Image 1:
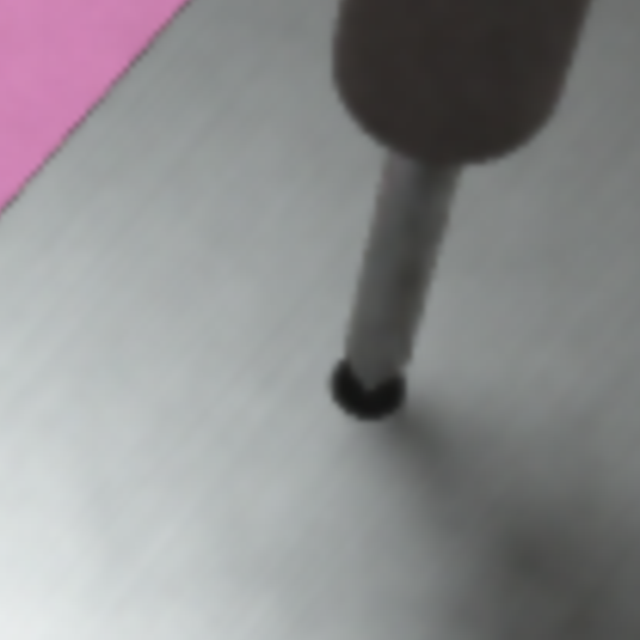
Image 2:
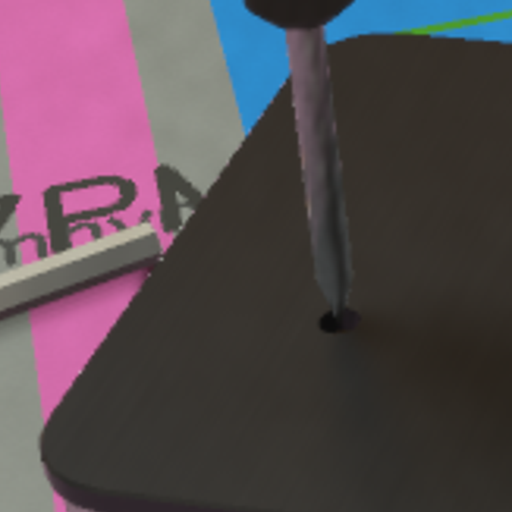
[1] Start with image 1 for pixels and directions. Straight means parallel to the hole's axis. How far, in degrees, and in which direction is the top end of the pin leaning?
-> 2° to the right

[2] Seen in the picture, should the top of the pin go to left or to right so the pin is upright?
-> left
